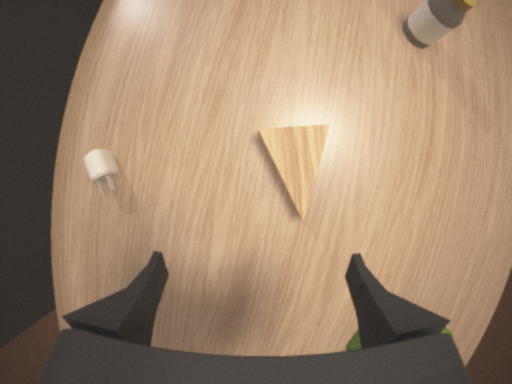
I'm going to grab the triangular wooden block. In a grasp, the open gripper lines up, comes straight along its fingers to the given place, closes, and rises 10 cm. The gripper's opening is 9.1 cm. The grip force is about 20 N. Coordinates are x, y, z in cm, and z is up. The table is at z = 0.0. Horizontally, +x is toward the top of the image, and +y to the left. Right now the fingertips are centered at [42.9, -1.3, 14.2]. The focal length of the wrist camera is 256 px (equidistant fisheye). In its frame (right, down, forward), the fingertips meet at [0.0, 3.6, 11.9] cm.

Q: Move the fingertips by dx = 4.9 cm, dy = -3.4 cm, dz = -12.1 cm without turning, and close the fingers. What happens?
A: It slips out of the fingers as they lift.

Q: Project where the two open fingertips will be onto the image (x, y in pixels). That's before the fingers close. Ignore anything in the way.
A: [244, 165] and [340, 167]

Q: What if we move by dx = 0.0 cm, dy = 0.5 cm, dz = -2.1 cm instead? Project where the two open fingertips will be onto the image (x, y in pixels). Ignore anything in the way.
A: [169, 250] and [327, 252]

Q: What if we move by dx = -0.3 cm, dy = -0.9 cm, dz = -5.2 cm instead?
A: [204, 241] and [335, 242]

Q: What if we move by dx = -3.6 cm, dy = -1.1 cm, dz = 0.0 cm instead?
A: [192, 324] and [357, 322]

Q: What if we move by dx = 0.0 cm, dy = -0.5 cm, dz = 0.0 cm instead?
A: [174, 263] and [356, 264]

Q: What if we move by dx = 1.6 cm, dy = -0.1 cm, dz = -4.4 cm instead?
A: [188, 217] and [328, 218]

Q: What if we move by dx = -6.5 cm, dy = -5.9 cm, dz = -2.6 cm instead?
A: [276, 339] and [398, 326]

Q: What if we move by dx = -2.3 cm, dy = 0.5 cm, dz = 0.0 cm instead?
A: [161, 302] and [333, 306]

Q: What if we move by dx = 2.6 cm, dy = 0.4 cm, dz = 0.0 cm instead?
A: [154, 211] and [343, 213]
